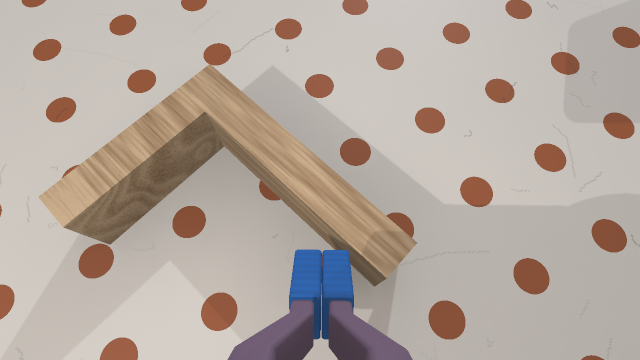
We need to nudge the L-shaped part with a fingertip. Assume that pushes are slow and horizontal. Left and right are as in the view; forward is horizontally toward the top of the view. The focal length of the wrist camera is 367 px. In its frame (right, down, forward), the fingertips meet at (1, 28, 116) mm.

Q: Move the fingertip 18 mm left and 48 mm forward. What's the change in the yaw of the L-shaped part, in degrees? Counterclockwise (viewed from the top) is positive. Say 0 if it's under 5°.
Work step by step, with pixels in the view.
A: The push goes from (321, 269) to (272, 133).
In the view, it goes mostly up.
The center of mass is at (236, 171). Projected to the push's height, it's at (231, 162).
The push's line passes right of the center of mass.
Pushing up, right of the center of mass, turns it counterclockwise.
Answer: 26

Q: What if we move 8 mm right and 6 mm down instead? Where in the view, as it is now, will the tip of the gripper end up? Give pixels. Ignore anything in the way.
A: (345, 272)

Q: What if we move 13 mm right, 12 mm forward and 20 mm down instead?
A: (355, 245)

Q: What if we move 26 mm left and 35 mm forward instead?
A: (248, 167)
